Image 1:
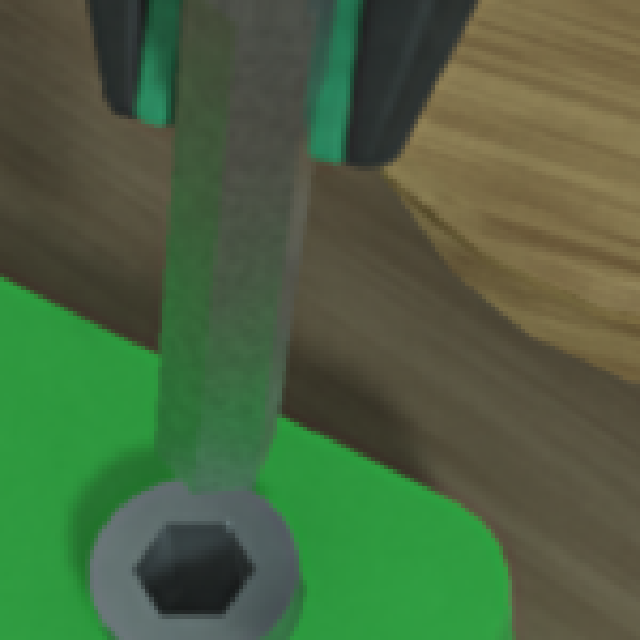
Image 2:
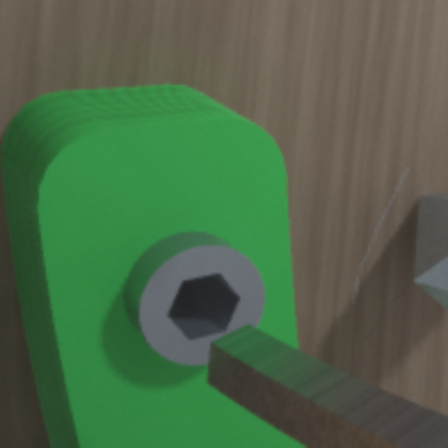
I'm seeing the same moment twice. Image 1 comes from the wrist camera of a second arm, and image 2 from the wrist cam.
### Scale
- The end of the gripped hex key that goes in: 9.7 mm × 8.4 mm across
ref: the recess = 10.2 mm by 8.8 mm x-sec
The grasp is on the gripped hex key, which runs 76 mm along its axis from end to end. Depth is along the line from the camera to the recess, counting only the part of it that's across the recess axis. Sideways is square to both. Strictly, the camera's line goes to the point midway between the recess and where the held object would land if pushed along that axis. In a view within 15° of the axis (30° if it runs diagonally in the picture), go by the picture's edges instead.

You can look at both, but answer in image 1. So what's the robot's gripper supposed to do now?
Swing the gripped hex key's back end 8° left and 7° away from the camera, pivoting on its tip. Roll it 11° clockwise, as seen from its back end. Shift the gripped hex key 3.9 mm left and 1.7 mm towards the camera. Then guide it straight in.
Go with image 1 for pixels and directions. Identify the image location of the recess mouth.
x=194, y=569
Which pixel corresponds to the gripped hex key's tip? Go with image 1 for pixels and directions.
x=214, y=445
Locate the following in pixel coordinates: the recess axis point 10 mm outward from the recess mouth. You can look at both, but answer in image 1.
x=178, y=507
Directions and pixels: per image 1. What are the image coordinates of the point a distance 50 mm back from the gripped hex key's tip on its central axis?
x=249, y=107
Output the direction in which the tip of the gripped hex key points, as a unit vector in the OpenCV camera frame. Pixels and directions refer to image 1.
[-0.15, 0.28, 0.95]
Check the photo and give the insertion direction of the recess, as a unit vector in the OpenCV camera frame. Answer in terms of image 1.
[0.01, 0.37, 0.93]
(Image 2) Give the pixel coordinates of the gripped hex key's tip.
x=241, y=362
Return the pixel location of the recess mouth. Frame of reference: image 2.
x=204, y=306
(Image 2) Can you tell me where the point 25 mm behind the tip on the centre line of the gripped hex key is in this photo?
x=392, y=444
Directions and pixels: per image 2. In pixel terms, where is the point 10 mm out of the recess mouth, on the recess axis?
x=248, y=344
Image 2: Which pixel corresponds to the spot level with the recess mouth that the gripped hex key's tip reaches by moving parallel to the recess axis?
x=174, y=302
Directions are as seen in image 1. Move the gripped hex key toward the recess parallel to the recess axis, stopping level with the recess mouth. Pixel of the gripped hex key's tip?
x=236, y=541
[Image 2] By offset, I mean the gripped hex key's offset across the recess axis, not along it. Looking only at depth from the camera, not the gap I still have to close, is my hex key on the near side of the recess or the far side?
It's on the near side.
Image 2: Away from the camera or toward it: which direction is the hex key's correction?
Away from the camera.
